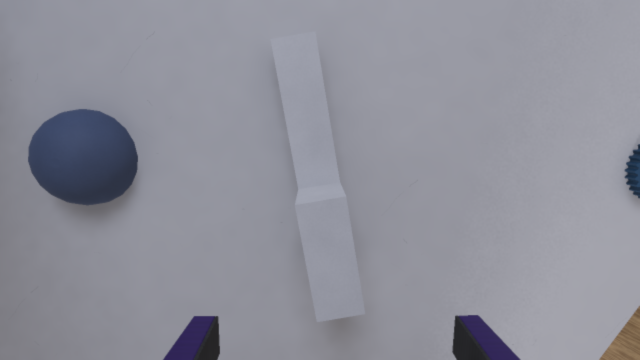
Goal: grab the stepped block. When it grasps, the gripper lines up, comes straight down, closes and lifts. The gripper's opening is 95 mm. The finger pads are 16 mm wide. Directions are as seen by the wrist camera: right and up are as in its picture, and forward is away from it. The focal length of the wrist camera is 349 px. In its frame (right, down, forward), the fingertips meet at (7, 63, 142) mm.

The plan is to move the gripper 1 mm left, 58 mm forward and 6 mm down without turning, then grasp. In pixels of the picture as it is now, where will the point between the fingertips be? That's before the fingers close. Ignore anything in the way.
(330, 299)

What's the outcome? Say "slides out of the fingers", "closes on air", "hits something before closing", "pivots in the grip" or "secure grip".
secure grip
